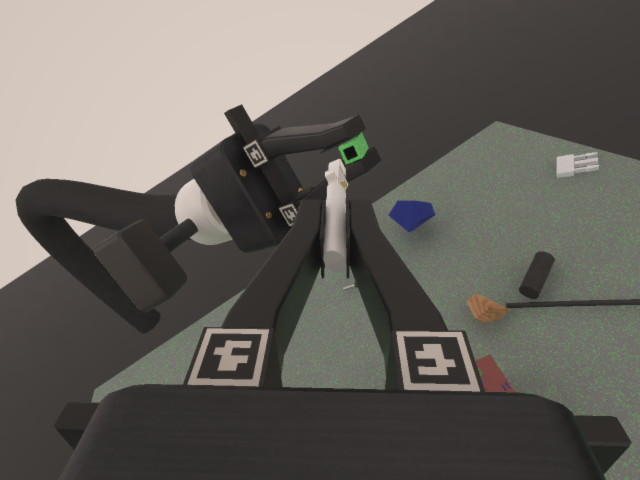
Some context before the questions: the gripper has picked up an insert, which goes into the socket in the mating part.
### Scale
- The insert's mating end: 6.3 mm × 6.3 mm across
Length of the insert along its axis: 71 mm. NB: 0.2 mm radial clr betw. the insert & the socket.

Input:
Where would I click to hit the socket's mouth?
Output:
(350, 153)
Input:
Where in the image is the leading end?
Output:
(337, 166)
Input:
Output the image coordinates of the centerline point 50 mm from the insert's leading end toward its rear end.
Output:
(335, 225)
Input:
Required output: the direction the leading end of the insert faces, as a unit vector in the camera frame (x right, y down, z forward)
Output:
[0.05, -0.60, 0.80]
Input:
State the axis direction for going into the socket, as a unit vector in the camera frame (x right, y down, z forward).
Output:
[0.24, -0.44, 0.86]
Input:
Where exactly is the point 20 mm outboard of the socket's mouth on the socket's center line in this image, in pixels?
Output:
(343, 162)
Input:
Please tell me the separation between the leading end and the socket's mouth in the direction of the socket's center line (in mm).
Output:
30.9 mm
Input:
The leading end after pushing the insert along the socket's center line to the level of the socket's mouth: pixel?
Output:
(348, 150)
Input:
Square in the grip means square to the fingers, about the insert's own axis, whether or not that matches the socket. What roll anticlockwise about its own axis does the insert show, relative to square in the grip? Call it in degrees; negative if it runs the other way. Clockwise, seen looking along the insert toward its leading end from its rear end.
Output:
24.7
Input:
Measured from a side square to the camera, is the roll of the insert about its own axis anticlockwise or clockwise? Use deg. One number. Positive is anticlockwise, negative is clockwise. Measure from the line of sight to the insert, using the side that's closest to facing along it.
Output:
26.3
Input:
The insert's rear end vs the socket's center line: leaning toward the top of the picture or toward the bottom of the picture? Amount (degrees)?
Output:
Down, 9.7 degrees
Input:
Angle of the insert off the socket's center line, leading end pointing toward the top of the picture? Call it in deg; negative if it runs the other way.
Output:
9.7
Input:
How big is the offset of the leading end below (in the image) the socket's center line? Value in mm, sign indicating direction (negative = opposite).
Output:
-1.4
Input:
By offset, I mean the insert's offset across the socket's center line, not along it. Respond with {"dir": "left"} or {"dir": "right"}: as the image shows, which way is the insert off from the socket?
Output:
{"dir": "left"}
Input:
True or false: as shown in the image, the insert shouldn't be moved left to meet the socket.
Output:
True
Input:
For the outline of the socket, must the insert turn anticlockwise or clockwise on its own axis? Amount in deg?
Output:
Anticlockwise, 1.5 degrees
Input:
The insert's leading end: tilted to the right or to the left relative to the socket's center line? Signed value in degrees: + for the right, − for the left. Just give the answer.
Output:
-11.2
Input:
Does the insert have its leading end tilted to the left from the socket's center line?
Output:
Yes
